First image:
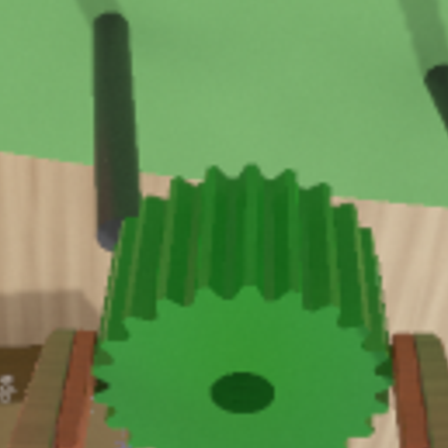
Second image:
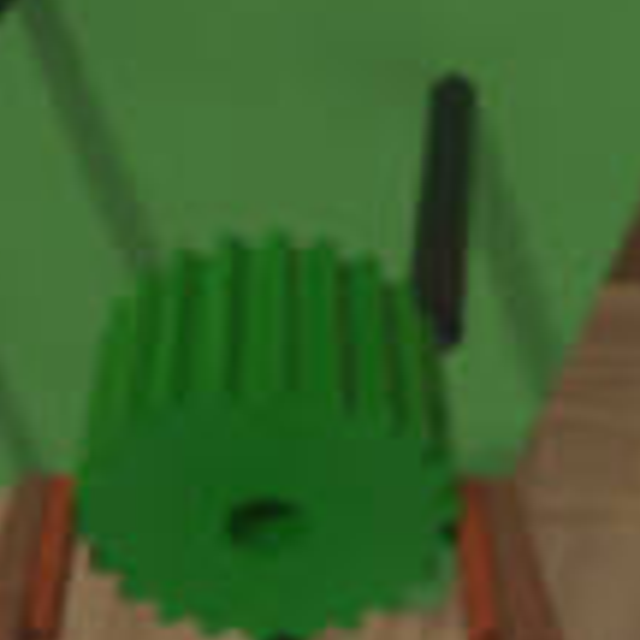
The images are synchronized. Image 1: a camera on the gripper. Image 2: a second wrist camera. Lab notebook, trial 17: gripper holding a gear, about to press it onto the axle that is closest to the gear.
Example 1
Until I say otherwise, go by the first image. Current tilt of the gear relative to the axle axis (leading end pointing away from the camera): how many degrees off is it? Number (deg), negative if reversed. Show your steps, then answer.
Leading end at (245, 268)
20 mm back along its center line: (242, 384)
If it were straight, that would be at (267, 388)
The difference has a component of 5.5 px nearer to the camera
At about 5.55 px/mm, that's 5.5 / 5.55 = 1.0 mm
Its rear end leans asin(1.0 / 20) = 3° that way, so its leading end points further from the camera
So: 3
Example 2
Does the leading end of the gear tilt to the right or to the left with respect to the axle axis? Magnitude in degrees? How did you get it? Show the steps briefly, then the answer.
Leading end at (245, 268)
20 mm back along its center line: (242, 384)
If it were straight, that would be at (267, 388)
The difference has a component of 24.8 px to the left
At about 9.04 px/mm, that's 24.8 / 9.04 = 2.7 mm
Its rear end leans asin(2.7 / 20) = 8° that way, so its leading end points to the right
So: right, 8°
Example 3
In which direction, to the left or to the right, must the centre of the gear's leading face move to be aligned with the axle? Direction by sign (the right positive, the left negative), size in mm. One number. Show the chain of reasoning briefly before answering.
Leading end at (245, 268), axle at (120, 236)
Gap along the axis ≈ 8.1 mm
Pushed straight on, it lands at (237, 226)
Its miss has a component of 117.6 px to the right
Scale that way ≈ 7.7 px/mm
Offset = 117.6 / 7.7 = 15.3 mm
So: -15.3
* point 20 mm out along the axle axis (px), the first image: (126, 348)
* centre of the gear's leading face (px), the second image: (269, 367)
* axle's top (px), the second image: (433, 330)
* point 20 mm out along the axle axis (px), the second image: (420, 460)
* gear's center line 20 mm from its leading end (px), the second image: (266, 516)
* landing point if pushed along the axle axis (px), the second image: (282, 319)
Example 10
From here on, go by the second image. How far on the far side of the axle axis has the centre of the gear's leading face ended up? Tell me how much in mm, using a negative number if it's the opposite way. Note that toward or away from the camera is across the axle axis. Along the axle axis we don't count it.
1.7
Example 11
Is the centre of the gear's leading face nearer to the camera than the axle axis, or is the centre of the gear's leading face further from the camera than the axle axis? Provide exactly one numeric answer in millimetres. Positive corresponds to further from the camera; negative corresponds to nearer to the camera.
1.7
